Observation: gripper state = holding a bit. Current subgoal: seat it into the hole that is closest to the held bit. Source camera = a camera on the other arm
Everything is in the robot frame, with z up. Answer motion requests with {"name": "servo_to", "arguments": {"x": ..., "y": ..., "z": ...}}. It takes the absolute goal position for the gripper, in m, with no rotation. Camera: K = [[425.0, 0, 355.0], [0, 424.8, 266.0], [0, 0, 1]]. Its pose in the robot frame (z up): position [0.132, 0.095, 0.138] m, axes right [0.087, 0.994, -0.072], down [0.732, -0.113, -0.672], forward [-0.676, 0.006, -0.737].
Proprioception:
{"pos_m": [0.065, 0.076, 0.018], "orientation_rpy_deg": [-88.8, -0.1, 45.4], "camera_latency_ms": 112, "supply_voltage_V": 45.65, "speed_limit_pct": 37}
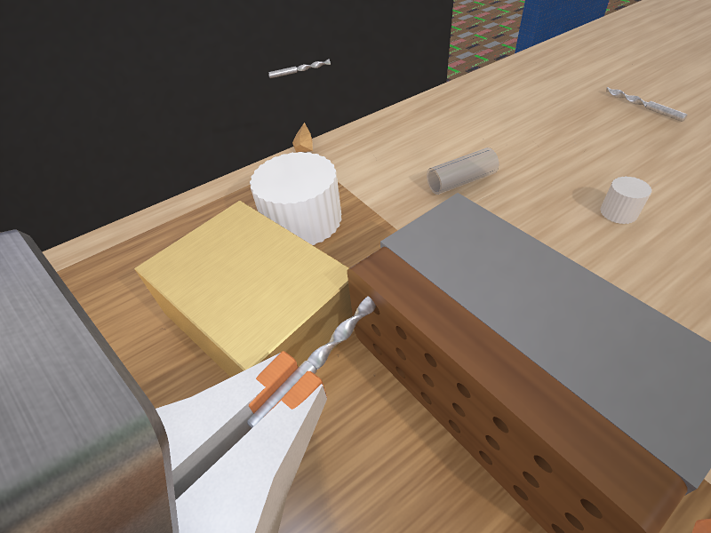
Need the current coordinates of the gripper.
[0.065, 0.076, 0.018]
